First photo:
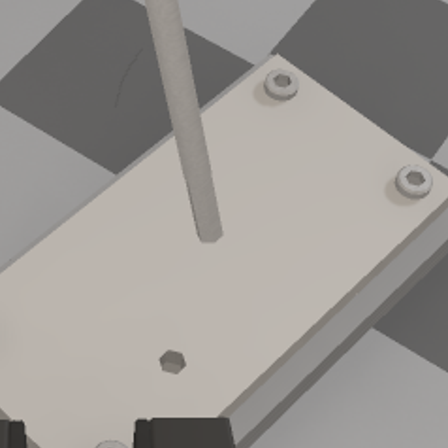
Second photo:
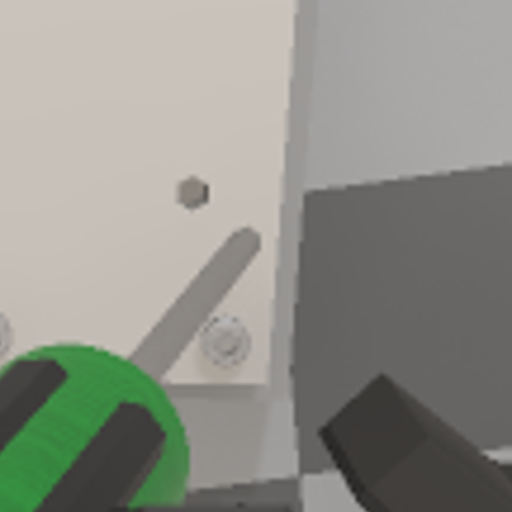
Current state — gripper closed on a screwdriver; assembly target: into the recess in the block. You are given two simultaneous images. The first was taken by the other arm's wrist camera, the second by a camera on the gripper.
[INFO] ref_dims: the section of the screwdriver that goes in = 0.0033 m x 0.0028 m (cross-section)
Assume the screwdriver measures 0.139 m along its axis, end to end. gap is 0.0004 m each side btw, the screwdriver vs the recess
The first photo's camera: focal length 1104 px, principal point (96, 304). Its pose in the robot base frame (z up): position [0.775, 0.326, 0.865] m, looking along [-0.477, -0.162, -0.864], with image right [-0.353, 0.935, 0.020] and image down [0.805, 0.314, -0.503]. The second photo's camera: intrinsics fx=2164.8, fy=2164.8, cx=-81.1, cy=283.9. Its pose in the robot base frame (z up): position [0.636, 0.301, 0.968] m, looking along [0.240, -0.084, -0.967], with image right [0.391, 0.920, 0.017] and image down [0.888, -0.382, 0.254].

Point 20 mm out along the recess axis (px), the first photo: (184, 292)

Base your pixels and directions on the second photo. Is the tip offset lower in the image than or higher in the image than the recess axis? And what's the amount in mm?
2.0 mm higher

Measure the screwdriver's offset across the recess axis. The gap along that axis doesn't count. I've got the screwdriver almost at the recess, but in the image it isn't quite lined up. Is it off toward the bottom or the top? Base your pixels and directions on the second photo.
top
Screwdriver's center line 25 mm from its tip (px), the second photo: (198, 301)

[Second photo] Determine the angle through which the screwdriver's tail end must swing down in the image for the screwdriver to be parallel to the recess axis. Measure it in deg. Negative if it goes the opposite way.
0
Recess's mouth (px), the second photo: (192, 193)
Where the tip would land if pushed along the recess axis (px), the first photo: (186, 357)
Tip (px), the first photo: (210, 235)
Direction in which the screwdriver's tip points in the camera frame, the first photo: [0.22, 0.67, 0.70]
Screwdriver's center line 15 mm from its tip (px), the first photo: (190, 140)
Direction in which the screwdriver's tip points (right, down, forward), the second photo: [0.32, -0.24, 0.92]
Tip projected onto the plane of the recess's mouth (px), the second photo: (201, 176)
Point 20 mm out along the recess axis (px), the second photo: (218, 233)
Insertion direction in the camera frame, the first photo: [-0.02, 0.50, 0.86]

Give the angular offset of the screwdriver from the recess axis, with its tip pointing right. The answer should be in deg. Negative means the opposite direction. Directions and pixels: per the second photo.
19
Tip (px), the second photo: (246, 240)
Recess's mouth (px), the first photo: (172, 362)
